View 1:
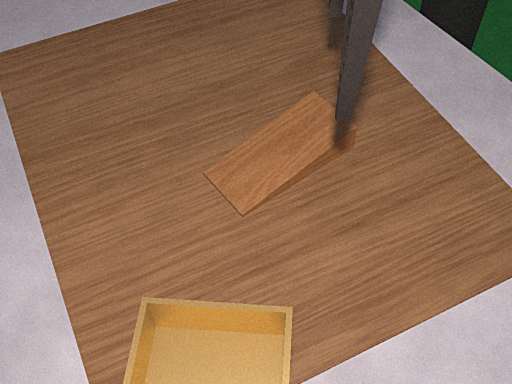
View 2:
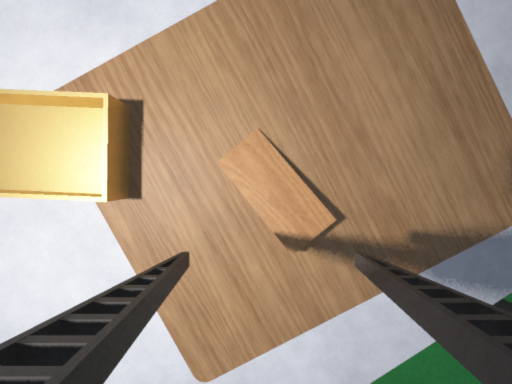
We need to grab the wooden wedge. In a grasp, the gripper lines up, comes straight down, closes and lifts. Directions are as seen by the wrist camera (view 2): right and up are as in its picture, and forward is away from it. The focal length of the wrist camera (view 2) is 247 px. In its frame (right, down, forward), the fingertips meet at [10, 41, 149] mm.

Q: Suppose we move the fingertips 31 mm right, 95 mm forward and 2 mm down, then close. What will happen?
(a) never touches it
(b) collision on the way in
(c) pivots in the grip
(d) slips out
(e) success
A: d
